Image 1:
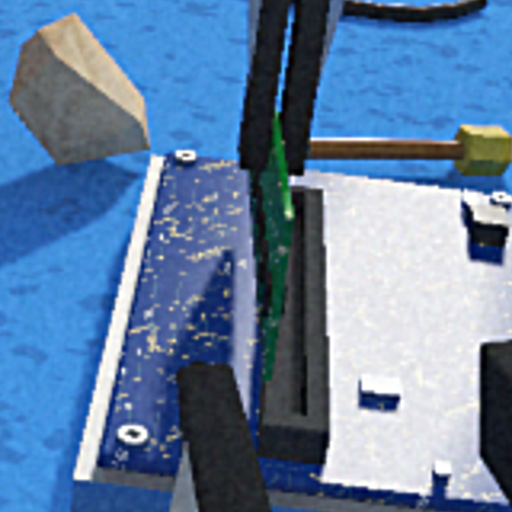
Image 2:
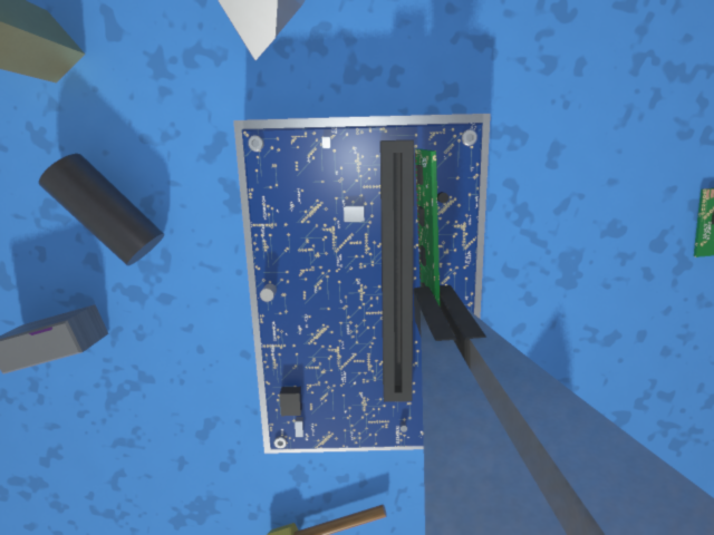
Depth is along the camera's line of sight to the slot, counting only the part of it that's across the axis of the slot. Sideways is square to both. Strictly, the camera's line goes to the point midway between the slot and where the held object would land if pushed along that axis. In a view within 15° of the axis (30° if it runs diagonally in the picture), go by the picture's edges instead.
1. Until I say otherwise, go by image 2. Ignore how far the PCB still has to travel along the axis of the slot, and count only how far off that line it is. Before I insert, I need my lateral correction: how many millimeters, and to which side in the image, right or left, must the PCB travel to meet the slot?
9 mm, left

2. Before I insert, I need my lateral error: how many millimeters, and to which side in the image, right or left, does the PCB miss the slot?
9 mm, right

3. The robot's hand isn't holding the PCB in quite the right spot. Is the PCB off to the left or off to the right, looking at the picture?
It's off to the right.

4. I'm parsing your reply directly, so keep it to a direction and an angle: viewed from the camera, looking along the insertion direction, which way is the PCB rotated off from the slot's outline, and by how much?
counterclockwise 3.1°

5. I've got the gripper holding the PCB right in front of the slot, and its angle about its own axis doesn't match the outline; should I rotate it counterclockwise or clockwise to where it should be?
Rotate it 3.1° clockwise.

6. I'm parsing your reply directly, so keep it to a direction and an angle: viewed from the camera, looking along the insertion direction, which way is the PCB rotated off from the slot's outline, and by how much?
counterclockwise 3.1°

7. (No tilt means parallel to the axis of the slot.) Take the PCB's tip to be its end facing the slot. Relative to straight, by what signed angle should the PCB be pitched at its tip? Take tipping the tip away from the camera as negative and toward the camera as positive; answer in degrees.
-2.5°
